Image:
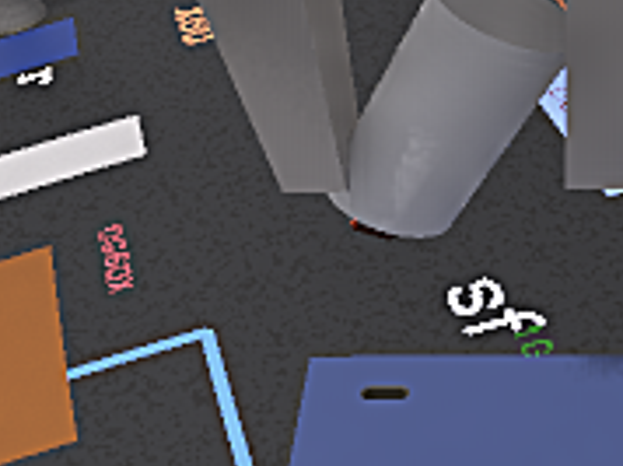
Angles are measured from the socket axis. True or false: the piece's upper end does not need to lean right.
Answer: true
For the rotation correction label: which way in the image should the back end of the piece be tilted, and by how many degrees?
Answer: Left, 23°
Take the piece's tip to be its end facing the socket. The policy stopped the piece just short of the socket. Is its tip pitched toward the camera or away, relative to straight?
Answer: Its tip is pitched away from the camera.
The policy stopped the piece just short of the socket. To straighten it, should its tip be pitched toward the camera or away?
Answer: Its tip should be pitched toward the camera.
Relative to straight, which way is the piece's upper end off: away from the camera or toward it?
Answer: Its upper end is off toward the camera.
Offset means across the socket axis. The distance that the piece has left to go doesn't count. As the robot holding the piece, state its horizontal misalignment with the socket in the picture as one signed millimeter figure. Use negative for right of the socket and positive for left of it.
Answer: -1 mm
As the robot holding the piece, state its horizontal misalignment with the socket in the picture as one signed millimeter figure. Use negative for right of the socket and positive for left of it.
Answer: -1 mm
